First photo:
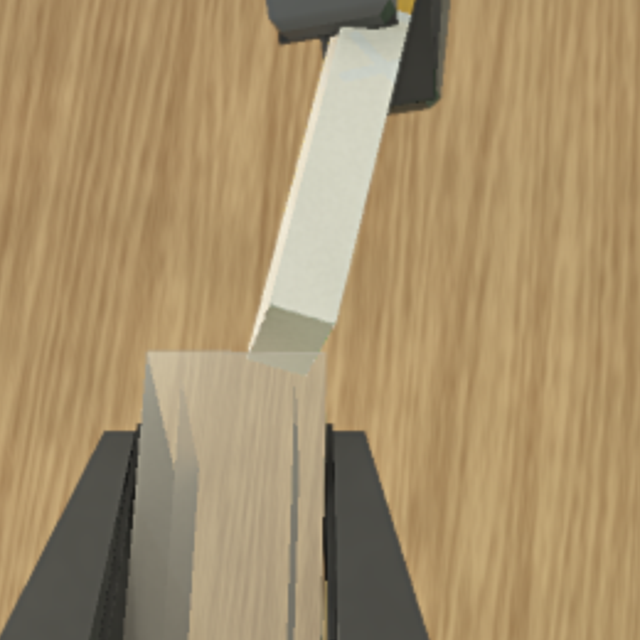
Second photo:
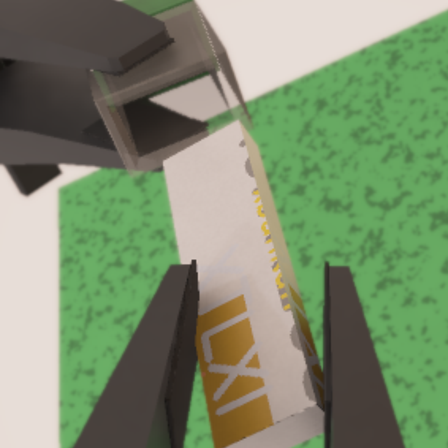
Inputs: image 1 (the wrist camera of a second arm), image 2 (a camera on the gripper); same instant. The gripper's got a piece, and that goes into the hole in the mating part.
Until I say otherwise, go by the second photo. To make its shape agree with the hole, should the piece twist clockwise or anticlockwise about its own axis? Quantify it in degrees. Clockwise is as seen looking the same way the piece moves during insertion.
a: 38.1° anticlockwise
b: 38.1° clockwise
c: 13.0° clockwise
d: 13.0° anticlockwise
c

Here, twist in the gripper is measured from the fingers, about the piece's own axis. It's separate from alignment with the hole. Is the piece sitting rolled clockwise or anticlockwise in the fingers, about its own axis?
Anticlockwise

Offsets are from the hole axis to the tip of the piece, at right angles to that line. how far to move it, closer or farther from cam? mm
closer, 5 mm

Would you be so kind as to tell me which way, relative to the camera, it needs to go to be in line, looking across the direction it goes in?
Toward the camera

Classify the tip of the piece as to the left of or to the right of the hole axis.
Right

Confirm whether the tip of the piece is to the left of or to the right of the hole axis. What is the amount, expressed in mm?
3 mm right

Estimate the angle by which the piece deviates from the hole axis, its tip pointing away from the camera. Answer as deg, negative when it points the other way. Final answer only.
-11.6

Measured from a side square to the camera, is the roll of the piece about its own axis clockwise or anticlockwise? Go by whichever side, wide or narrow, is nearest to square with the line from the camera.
Anticlockwise

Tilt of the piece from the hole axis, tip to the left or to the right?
Right
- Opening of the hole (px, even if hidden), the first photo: (244, 414)
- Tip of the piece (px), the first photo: (288, 342)
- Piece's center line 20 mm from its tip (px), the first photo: (325, 195)
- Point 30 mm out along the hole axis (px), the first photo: (254, 196)
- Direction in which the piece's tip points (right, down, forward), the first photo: [-0.22, 0.93, -0.28]
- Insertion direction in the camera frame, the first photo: [-0.02, 0.91, -0.41]
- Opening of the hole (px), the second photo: (177, 116)
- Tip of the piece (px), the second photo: (210, 153)
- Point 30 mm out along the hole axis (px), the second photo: (206, 182)
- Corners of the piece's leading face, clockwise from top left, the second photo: (162, 160), (238, 119), (257, 145), (183, 185)
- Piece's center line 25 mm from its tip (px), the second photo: (230, 240)
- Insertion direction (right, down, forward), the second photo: [-0.29, -0.57, 0.77]
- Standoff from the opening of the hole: 11 mm
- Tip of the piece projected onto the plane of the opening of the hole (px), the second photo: (199, 129)
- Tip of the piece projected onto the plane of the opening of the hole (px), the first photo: (285, 428)
